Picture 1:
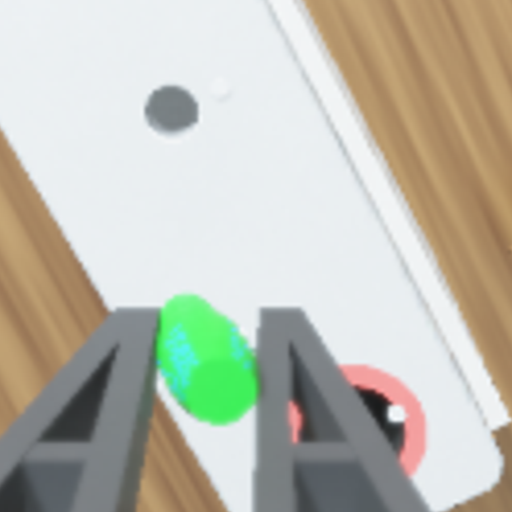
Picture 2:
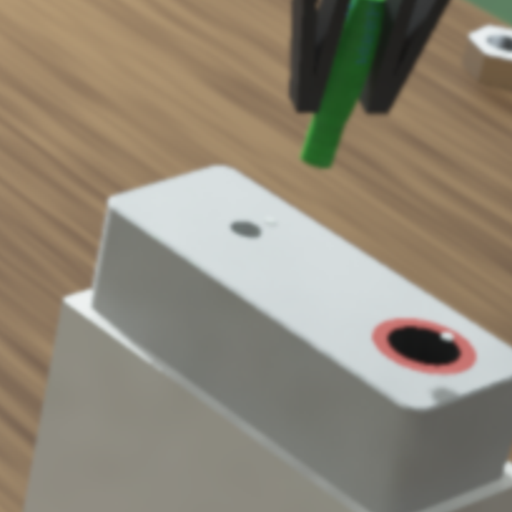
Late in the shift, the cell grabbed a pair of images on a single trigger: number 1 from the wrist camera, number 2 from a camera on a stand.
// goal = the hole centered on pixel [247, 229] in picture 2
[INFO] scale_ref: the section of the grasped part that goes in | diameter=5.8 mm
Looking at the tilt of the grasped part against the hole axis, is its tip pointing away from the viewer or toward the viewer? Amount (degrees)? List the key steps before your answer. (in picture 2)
If it were straight, the grasped part would be seen about 63° from end-on
It's seen about 72° from end-on
Its tail end leans 72 - 63 = 9° away from the viewer, so its tip points toward the viewer
Answer: toward, 9°
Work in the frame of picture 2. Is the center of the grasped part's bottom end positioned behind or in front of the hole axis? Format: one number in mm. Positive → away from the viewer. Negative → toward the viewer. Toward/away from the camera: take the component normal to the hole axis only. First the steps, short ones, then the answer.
Tip at x=315, y=162, hole at x=247, y=229
Gap along the axis ≈ 24.2 mm
Pushed straight in, it lands at x=289, y=278
Its miss has a component of 38.7 px toward the viewer
Scale that way ≈ 2.66 px/mm
Offset = 38.7 / 2.66 = 14.5 mm
Answer: -14.5
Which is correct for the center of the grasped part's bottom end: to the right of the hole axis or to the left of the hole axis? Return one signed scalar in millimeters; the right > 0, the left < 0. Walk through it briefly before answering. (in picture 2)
Tip at x=315, y=162, hole at x=247, y=229
Gap along the axis ≈ 24.2 mm
Pushed straight in, it lands at x=289, y=278
Its miss has a component of 51.9 px to the right
Scale that way ≈ 5.6 px/mm
Offset = 51.9 / 5.6 = 9.3 mm
Answer: 9.3
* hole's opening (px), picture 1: x=172, y=113
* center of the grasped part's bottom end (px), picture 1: x=187, y=321
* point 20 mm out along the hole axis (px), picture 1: x=157, y=141
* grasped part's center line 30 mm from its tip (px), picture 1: x=217, y=385
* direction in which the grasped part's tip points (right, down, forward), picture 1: [-0.14, -0.18, 0.97]
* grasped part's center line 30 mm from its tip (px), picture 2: x=365, y=6
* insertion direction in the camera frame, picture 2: [-0.07, 0.88, 0.47]
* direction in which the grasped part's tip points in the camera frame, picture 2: [-0.20, 0.92, 0.35]
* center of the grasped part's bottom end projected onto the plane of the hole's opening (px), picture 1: x=199, y=261
